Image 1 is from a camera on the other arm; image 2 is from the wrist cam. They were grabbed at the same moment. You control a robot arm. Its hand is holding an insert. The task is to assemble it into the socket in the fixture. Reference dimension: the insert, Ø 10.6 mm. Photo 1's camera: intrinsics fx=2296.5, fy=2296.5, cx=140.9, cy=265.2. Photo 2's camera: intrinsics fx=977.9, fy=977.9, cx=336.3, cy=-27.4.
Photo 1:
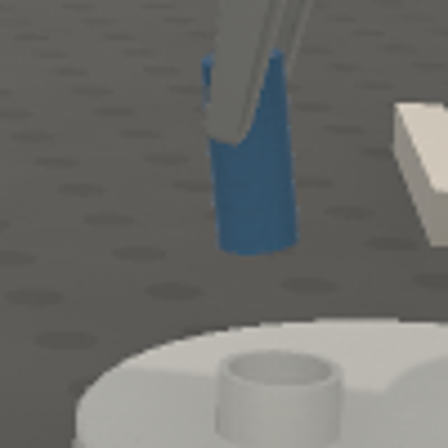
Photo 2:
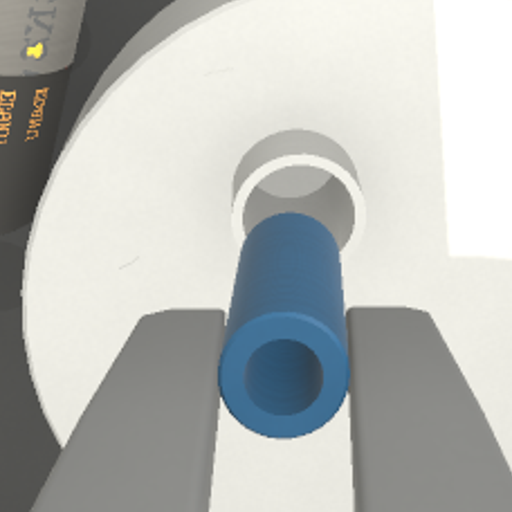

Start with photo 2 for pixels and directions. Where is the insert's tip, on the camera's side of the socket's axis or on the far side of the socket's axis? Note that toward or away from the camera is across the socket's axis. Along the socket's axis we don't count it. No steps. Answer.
camera's side
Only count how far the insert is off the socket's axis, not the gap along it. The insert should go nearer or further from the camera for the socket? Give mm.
Further, 3.5 mm.
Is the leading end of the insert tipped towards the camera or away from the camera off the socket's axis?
away
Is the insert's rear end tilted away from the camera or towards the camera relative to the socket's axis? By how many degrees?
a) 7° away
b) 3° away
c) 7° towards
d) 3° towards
c
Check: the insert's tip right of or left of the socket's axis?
left
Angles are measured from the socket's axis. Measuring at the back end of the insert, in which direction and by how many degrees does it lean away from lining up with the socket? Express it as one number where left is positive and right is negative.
+3°
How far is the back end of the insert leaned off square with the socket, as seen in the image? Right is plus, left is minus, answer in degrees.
-3°
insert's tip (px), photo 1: (258, 241)
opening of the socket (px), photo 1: (280, 369)
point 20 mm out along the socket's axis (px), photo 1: (288, 222)
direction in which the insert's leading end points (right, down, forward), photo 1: [0.10, 0.95, 0.30]
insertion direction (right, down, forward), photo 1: [-0.03, 0.96, 0.27]
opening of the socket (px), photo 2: (299, 217)
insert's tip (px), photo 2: (289, 261)
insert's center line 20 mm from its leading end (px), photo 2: (285, 350)
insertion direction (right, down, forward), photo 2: [-0.09, -0.19, 0.98]
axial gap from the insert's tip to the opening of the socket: 17.5 mm
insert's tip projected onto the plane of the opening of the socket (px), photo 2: (283, 192)
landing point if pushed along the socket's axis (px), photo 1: (252, 370)
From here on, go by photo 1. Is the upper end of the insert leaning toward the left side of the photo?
Yes
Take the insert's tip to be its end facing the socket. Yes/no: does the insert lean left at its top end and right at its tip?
yes
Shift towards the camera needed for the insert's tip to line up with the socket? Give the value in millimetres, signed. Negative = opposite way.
-1.1
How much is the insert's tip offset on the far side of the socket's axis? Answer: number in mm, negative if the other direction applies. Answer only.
-1.1
